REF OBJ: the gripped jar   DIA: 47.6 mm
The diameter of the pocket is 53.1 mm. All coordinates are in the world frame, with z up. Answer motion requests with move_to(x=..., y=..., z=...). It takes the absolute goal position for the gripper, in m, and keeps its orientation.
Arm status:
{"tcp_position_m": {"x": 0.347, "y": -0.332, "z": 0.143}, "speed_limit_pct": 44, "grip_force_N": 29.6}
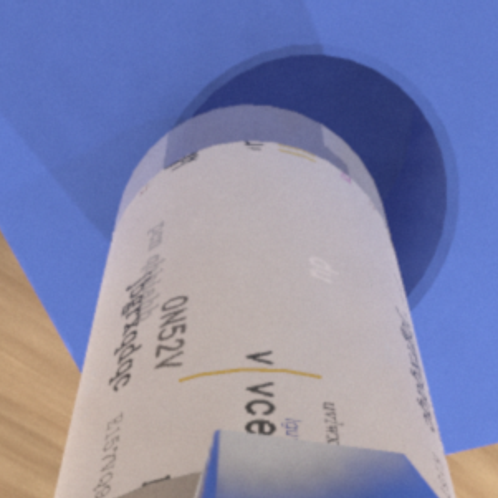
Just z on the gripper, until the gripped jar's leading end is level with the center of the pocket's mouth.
move_to(x=0.347, y=-0.332, z=0.135)
